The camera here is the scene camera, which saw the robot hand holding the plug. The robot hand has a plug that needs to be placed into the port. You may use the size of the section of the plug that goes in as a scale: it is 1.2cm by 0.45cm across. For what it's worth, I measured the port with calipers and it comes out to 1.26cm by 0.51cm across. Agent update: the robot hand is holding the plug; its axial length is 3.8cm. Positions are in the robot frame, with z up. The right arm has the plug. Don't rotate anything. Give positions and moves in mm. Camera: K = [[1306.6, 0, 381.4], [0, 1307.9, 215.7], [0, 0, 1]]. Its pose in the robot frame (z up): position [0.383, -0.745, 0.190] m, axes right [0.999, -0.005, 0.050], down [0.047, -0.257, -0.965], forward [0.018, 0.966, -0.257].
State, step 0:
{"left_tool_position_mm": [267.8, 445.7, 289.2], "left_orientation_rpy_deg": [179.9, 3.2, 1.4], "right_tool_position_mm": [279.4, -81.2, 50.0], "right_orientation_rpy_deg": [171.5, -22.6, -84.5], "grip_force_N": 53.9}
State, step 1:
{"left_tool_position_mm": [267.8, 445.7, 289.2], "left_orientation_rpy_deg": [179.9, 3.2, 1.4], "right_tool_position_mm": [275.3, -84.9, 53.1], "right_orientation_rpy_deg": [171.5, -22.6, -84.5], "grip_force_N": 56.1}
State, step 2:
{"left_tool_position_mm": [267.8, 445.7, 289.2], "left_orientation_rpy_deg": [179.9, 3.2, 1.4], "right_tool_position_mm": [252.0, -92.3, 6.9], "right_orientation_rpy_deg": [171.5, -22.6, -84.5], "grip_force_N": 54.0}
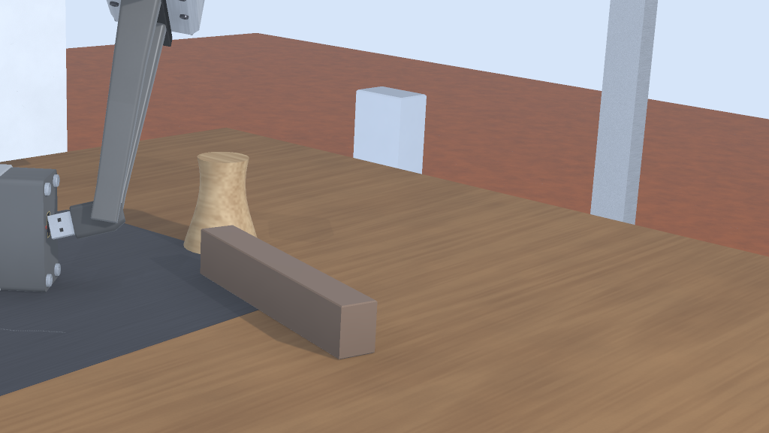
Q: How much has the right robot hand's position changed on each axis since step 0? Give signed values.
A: [-27.4, -11.1, -43.1]
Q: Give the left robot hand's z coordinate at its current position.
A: 289.2 mm
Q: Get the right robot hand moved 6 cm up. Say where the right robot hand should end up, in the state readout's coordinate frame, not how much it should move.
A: [252.0, -92.3, 66.9]
